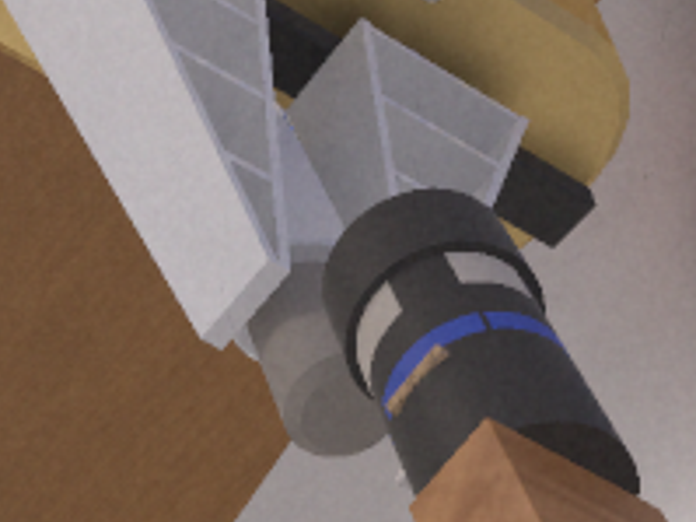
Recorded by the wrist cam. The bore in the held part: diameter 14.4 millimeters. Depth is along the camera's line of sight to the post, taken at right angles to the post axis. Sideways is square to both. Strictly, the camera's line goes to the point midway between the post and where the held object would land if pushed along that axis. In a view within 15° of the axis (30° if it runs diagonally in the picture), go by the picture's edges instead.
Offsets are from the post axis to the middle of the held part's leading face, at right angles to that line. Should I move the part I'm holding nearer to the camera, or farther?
I should move it farther.
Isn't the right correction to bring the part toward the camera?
No
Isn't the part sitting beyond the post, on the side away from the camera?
No
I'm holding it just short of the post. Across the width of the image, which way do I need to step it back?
To the left.
